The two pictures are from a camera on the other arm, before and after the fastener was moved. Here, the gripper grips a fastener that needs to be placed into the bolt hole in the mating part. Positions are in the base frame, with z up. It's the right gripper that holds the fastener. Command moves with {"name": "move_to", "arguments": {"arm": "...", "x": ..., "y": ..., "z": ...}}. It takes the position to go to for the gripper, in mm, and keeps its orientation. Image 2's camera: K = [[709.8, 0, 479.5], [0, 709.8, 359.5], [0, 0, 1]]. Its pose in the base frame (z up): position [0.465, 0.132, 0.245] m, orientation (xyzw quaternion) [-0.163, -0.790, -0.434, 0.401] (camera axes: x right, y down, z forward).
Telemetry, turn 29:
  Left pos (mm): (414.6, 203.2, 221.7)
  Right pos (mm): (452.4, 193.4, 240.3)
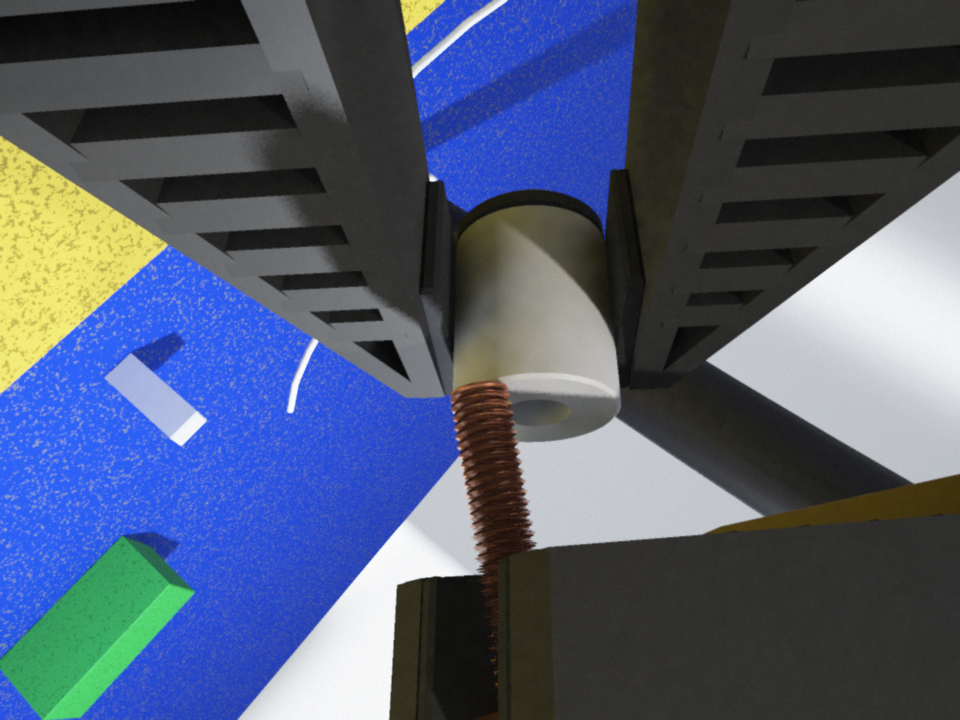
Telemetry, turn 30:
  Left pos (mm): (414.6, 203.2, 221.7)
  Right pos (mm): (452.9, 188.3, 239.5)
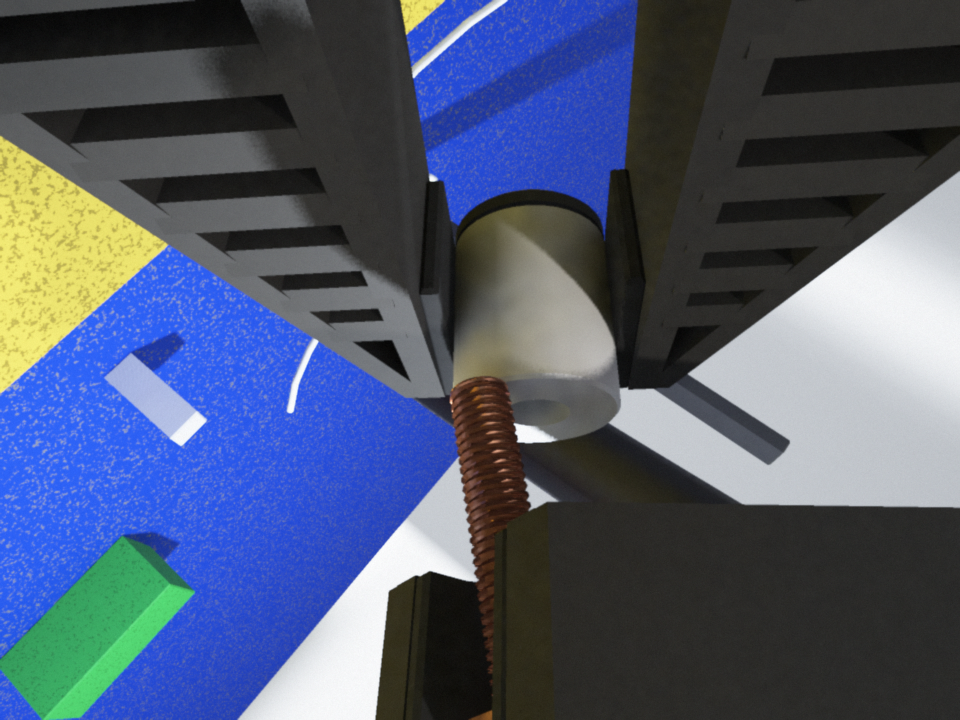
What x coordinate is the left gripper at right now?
414.6 mm
